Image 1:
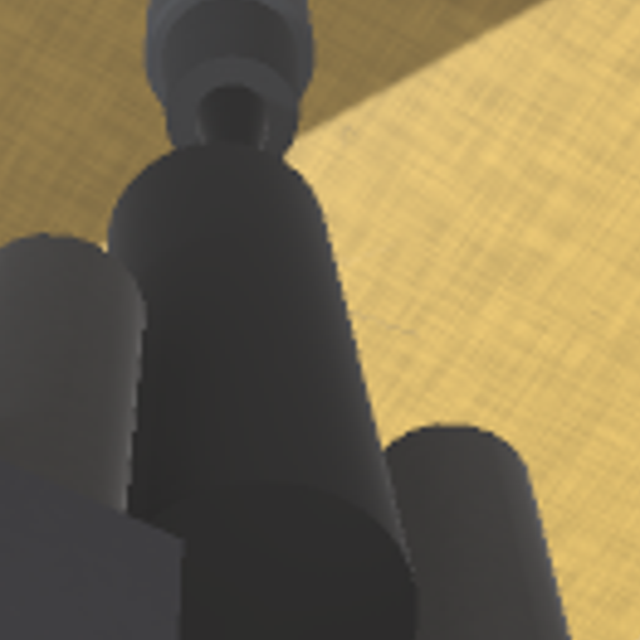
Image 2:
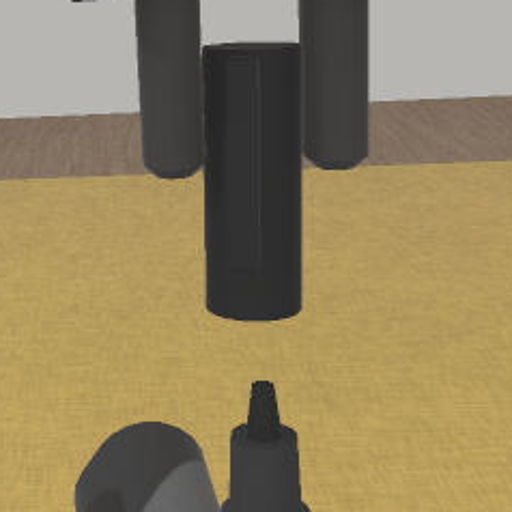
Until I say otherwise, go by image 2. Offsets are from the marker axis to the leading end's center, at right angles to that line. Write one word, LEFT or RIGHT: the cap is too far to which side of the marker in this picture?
LEFT
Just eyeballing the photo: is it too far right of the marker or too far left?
It's too far left.
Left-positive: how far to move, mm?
-1.4 mm
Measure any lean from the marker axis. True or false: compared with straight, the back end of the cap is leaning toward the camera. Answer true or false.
false
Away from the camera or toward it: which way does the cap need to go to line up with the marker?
away
